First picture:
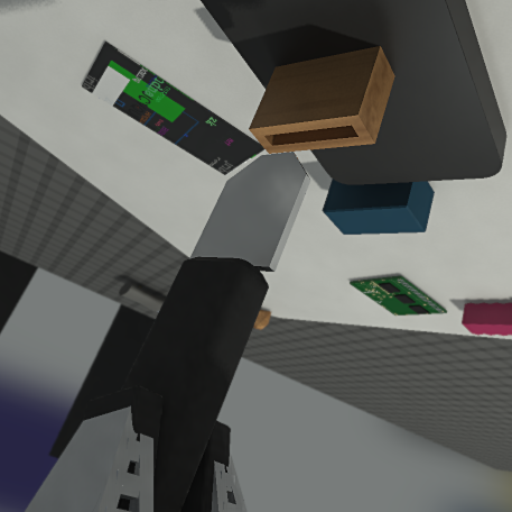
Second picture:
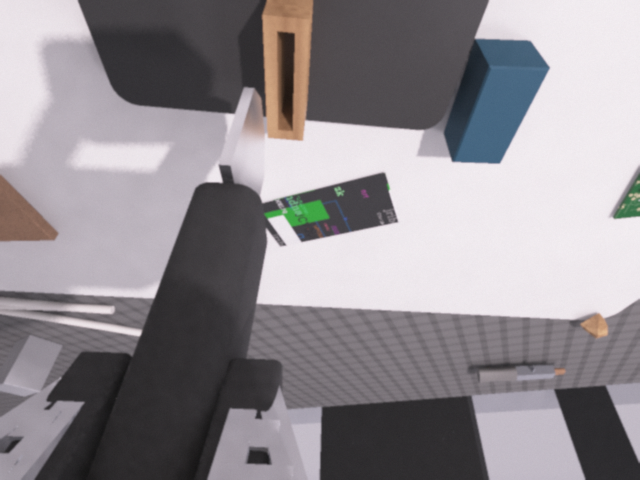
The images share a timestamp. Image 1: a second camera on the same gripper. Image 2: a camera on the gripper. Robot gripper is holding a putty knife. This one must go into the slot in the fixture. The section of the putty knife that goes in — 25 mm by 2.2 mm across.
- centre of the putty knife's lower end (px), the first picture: (278, 154)
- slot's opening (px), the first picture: (309, 136)
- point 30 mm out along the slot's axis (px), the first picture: (273, 234)
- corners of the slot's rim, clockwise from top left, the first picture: (263, 135), (351, 125), (358, 136), (272, 145)
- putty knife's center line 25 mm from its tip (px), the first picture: (240, 239)
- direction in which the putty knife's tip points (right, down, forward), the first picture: [0.31, -0.84, 0.45]
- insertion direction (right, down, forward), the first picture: [0.28, -0.85, 0.44]
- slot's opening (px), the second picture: (285, 86)
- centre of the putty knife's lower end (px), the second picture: (260, 116)
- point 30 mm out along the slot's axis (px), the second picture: (272, 161)
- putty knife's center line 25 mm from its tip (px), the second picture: (242, 187)
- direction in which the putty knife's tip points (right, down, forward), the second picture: [0.06, -0.80, 0.60]
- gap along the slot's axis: 10.1 mm
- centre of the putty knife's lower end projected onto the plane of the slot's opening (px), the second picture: (265, 95)
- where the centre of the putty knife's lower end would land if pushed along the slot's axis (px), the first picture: (290, 123)
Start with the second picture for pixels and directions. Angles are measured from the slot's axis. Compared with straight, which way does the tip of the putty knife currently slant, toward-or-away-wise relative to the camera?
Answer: Toward the camera
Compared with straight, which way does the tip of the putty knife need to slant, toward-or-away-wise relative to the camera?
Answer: Away from the camera
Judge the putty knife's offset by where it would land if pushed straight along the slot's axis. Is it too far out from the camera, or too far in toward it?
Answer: Too far out from the camera, 3.9 mm.
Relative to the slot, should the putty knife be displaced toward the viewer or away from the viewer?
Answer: Toward the viewer
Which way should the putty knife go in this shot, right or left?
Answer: It should go right.
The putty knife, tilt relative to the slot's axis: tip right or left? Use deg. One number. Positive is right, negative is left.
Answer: 1
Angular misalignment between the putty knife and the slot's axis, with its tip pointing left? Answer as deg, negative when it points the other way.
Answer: -1
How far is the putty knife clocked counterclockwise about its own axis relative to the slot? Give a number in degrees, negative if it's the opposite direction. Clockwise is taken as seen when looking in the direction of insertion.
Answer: 3
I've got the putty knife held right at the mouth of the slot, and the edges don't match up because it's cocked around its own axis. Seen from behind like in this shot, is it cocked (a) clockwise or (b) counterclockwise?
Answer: b
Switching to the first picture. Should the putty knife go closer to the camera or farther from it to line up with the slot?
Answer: Farther
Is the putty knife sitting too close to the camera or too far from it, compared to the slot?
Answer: Too close
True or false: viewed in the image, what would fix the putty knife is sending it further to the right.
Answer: True
